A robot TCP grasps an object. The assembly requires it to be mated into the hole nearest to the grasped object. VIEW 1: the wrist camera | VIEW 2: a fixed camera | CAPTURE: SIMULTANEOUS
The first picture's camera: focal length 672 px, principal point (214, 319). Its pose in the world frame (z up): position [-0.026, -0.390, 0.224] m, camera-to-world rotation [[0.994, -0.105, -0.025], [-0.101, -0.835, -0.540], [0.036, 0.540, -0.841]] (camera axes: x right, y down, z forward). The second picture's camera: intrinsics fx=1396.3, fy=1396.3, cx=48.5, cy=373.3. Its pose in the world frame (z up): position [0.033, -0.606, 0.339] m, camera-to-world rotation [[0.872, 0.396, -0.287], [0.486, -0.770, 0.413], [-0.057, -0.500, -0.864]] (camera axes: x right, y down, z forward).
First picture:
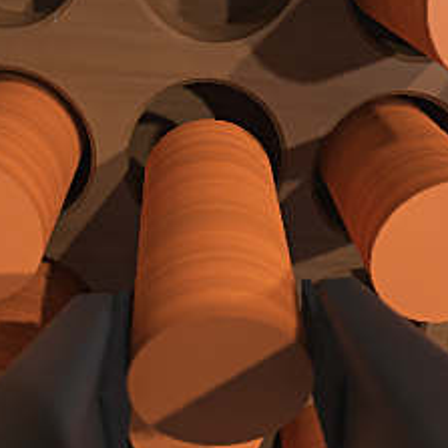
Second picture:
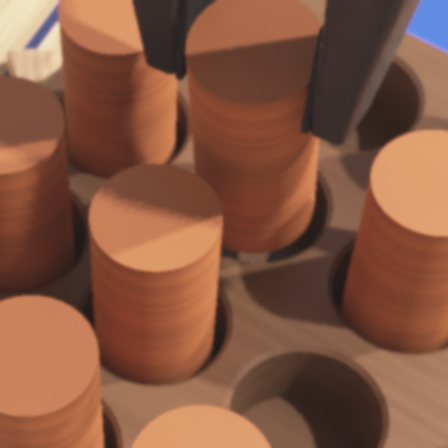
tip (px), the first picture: (208, 179)
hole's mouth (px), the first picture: (204, 163)
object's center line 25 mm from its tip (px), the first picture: (212, 256)
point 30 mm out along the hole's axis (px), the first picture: (209, 230)
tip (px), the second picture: (255, 202)
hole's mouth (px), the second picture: (257, 202)
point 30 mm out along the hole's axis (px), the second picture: (268, 108)
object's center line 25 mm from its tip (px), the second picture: (255, 137)
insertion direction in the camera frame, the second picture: [0.06, 0.50, 0.86]
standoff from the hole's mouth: 3 mm
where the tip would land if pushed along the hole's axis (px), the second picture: (254, 210)
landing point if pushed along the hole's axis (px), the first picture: (207, 174)

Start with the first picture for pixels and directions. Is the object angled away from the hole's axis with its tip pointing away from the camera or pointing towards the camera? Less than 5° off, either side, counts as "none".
towards

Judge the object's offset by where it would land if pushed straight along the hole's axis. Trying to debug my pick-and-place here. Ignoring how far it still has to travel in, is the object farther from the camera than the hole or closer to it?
Farther

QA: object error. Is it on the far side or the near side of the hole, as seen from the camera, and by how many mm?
Far side, 2 mm

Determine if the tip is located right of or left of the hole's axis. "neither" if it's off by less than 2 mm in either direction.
neither
